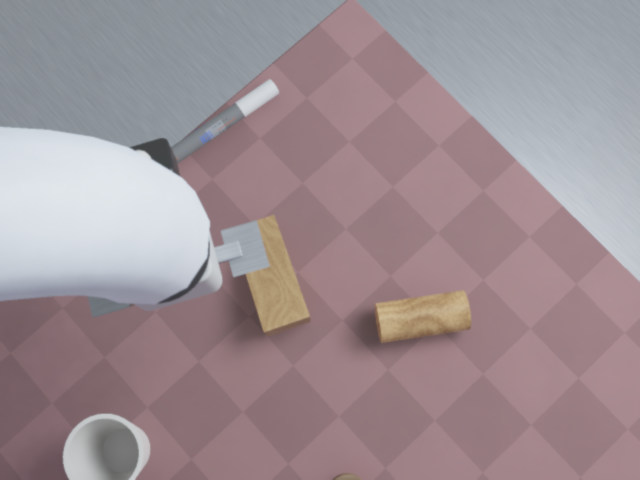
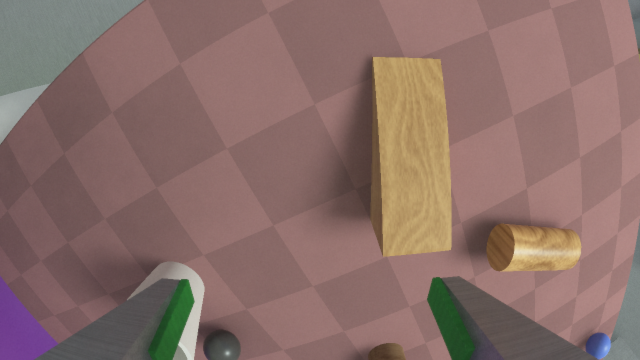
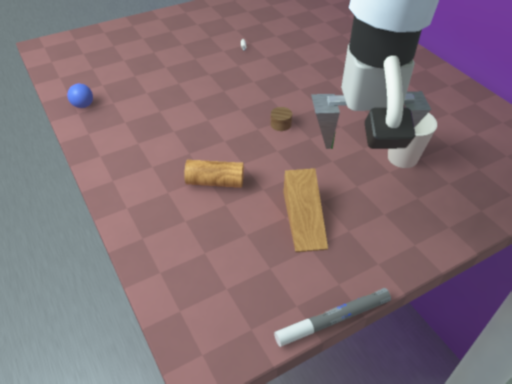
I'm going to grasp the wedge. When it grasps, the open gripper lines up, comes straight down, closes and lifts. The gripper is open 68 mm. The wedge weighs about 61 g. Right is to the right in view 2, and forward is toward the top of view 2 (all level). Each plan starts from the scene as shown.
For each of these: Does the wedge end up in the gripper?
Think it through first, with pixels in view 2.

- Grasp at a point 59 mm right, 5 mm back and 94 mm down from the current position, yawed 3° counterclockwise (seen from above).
Open fingertips: [355, 183] and [468, 176]
Their height above the table: 25 mm
Way in: clear.
The fingers overlap it by 5 mm from their tips.
Width at the pads: 40 mm
Once gripped, the pads press on it head-on.
Weight: about 61 g
Center of mass: [409, 174], 1 mm horizontally from the middle of where it's gripped
The pads can hold that.
Answer: Yes

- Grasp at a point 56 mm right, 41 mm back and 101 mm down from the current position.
Open fingertips: [346, 230] and [449, 226]
Their height above the table: 18 mm
Way in: clear.
The fingers overlap it by 25 mm from their tips.
Width at the pads: 40 mm
Once gripped, the pads press on it head-on.
Weight: about 61 g
Center of mass: [409, 174], 36 mm horizontally from the middle of where it's gripped
The pads can hold that.
Answer: Yes

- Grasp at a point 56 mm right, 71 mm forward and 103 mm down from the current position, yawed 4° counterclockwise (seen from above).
Open fingertips: [351, 40] and [470, 43]
Their height above the table: 16 mm
Way in: clear.
Between the pads: nothing. They close 39 mm to the side of it.
Answer: No

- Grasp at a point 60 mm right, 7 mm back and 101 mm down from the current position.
Open fingertips: [356, 178] and [465, 178]
Their height above the table: 19 mm
Way in: clear.
The fingers overlap it by 13 mm from their tips.
Width at the pads: 40 mm
Once gripped, the pads press on it head-on.
Weight: about 61 g
Center of mass: [409, 174], 1 mm horizontally from the middle of where it's gripped
The pads can hold that.
Answer: Yes

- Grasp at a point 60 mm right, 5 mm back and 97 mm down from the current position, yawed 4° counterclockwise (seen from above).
Open fingertips: [356, 182] and [467, 173]
Their height above the table: 23 mm
Way in: clear.
The fingers overlap it by 8 mm from their tips.
Width at the pads: 40 mm
Once gripped, the pads press on it head-on.
Weight: about 61 g
Center of mass: [409, 174], 1 mm horizontally from the middle of where it's gripped
The pads can hold that.
Answer: Yes

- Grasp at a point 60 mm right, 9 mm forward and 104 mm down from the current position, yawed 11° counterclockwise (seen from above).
Open fingertips: [357, 160] and [467, 140]
Their height above the table: 16 mm
Way in: clear.
The fingers overlap it by 10 mm from their tips.
Width at the pads: 42 mm
Once gripped, the pads press on it about 10° from head-on.
Weight: about 61 g
Center of mass: [409, 174], 15 mm horizontally from the middle of where it's gripped
The pads can hold that.
Answer: Yes

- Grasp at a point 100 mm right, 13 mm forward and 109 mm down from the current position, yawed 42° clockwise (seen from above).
Open fingertips: [438, 104] and [497, 177]
Their height above the table: 11 mm
Way in: a finger hits the wedge at [435, 109].
Answer: No

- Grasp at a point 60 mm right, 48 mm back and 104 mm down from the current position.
Open fingertips: [351, 237] and [451, 233]
Their height above the table: 16 mm
Way in: clear.
The fingers overlap it by 27 mm from their tips.
Width at the pads: 39 mm
Once gripped, the pads press on it about 25° from head-on.
Weight: about 61 g
Center of mass: [409, 174], 40 mm horizontally from the middle of where it's gripped
The pads can hold that.
Answer: Yes
